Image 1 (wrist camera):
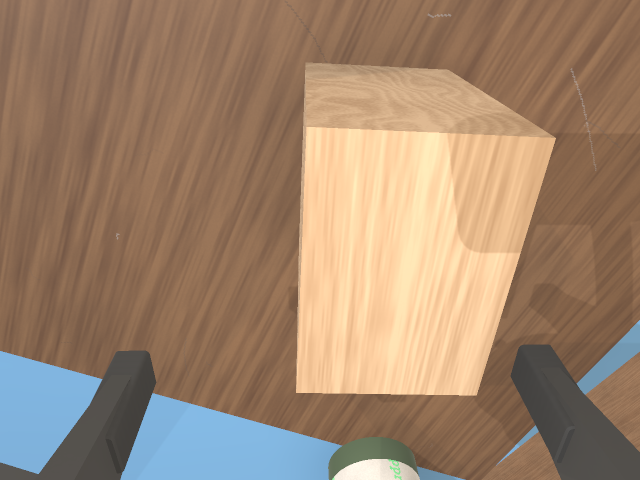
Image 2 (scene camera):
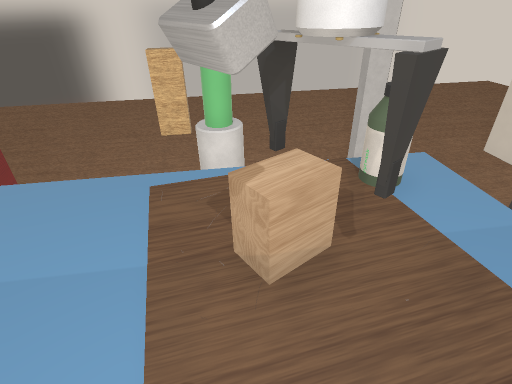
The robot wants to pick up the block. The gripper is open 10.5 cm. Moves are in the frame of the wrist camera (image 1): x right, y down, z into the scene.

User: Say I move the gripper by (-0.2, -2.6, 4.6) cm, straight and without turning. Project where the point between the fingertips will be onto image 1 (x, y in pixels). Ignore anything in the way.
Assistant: (327, 266)

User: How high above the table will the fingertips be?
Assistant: 3.5 cm

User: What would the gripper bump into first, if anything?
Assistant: Nothing
